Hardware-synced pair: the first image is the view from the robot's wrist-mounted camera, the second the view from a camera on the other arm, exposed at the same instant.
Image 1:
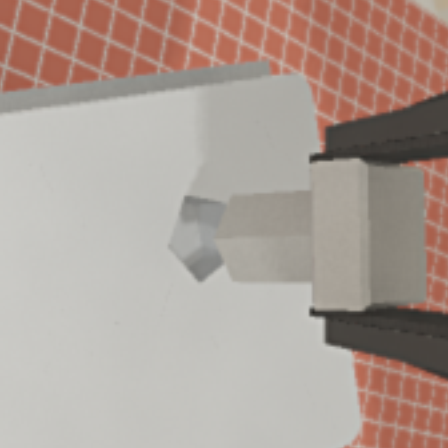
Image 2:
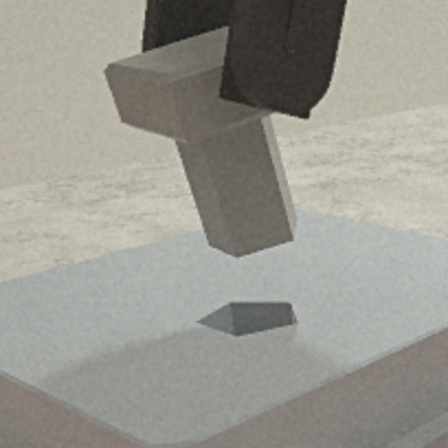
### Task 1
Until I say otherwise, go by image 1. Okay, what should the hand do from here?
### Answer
Tilt the gripped peg's tail end 12 deg toward the viewer, pivoting on its tip. Twist it 12 deg anticlockwise, as seen from its tail end. Move the gripped peg 3.0 mm away from the viewer. Then push it straight in.
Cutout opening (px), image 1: [203, 236]
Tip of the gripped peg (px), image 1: [239, 238]
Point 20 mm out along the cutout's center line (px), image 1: [279, 234]
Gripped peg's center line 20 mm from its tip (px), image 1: [340, 236]
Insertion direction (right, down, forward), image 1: [-0.60, 0.02, 0.80]
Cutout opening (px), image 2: [250, 316]
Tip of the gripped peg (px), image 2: [256, 236]
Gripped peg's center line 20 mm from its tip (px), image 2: [221, 116]
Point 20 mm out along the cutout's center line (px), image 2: [238, 198]
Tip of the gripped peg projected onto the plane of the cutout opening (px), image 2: [264, 311]
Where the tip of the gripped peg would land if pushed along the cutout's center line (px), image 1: [191, 240]
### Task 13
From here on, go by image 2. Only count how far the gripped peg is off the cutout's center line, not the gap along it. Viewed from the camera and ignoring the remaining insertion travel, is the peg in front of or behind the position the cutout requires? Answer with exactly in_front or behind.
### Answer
behind
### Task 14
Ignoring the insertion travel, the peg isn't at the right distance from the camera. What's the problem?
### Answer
It's too far from the camera.
